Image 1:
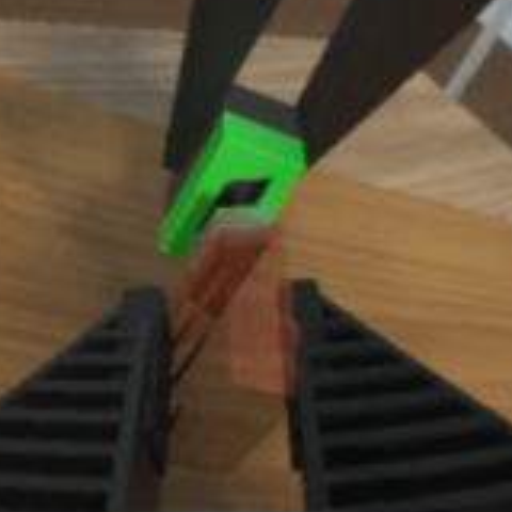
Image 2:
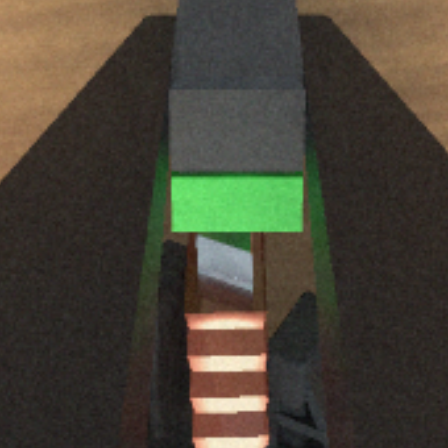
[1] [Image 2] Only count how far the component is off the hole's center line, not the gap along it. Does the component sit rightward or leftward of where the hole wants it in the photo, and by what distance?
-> Leftward, 2.0 mm
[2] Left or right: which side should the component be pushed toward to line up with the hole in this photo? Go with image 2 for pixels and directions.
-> right
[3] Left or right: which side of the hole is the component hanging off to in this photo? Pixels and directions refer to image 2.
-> left
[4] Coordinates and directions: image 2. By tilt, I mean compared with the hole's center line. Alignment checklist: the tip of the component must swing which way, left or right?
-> right
